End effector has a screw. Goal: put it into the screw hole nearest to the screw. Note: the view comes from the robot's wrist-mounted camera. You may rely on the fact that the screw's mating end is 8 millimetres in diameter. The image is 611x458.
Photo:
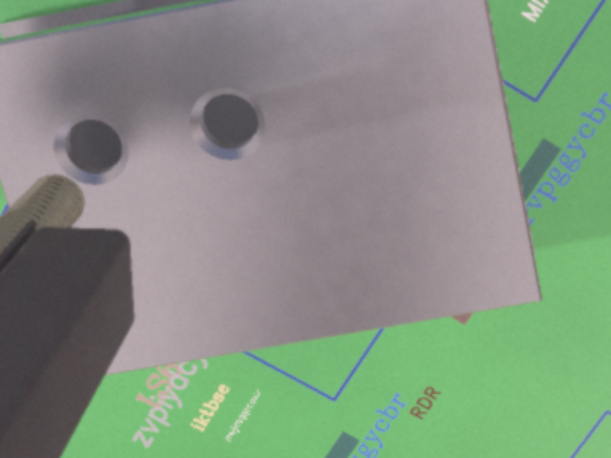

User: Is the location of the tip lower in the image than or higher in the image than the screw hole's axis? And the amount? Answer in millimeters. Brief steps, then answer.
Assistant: Tip at x=59, y=198, screw hole at x=91, y=149
Gap along the axis ≈ 15.1 mm
Pushed straight in, it lands at x=90, y=161
Its miss has a component of 11.6 px toward the bottom of the picture
Scale that way ≈ 6.14 px/mm
Offset = 11.6 / 6.14 = 1.9 mm
Final answer: Lower, 1.9 mm
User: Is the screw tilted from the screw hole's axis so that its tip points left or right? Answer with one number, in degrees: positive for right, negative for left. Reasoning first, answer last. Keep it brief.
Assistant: Tip at x=59, y=198
10 mm back along its center line: x=28, y=230
If it were straight, that would be at x=35, y=226
The difference has a component of 7.8 px left
At about 7.45 px/mm, that's 7.8 / 7.45 = 1.0 mm
Its back end leans asin(1.0 / 10) = 6° that way, so its tip points right
Final answer: 6
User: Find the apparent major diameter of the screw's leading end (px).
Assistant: 55 px
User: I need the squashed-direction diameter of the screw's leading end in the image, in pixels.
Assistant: 45 px
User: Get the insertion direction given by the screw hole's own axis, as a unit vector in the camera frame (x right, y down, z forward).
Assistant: [0.01, -0.31, 0.95]
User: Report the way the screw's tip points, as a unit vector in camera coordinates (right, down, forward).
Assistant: [0.12, -0.36, 0.92]
